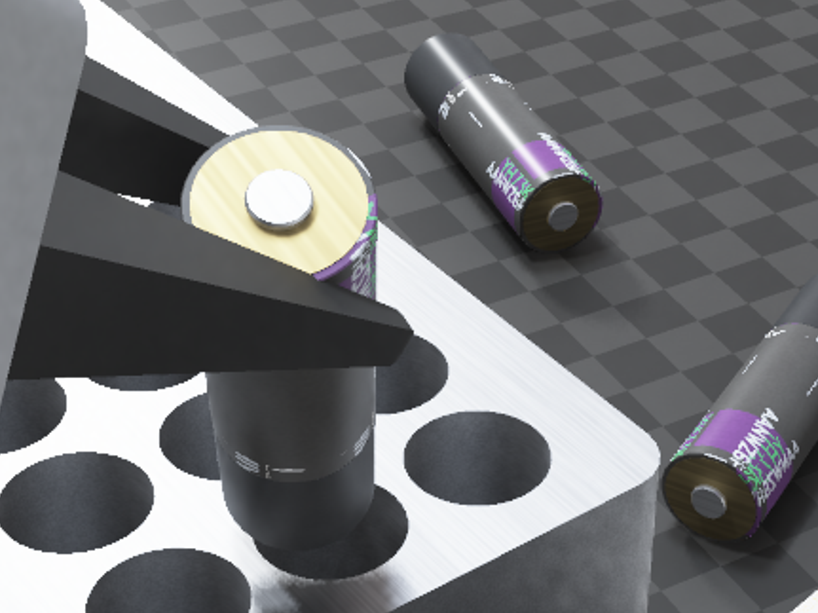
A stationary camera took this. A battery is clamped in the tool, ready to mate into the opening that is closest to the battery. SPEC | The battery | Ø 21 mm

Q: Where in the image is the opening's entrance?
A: (330, 526)
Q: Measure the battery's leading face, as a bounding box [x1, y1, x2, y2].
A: [222, 415, 374, 551]
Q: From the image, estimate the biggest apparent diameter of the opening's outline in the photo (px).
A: 157 px
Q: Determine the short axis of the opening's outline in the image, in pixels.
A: 103 px
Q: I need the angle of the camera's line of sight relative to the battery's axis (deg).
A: 25.5°
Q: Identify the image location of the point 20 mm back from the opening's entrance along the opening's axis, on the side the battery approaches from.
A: (324, 415)
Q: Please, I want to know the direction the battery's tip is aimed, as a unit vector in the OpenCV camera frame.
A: [-0.12, 0.43, 0.89]
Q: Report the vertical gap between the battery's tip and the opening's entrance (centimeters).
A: 0.68 cm
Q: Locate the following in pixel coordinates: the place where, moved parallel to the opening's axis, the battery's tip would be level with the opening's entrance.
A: (301, 519)
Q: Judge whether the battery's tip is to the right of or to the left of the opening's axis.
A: Left
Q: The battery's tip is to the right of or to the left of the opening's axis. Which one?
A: Left
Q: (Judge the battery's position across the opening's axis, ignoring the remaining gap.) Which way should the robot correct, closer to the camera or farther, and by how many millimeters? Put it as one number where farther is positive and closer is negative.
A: -2.0 mm
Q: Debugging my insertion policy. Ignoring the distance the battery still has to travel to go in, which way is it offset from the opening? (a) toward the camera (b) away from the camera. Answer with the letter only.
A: b
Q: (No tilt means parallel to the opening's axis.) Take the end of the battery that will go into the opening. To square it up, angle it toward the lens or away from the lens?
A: Toward the lens
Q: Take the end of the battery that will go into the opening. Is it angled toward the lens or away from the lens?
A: Away from the lens
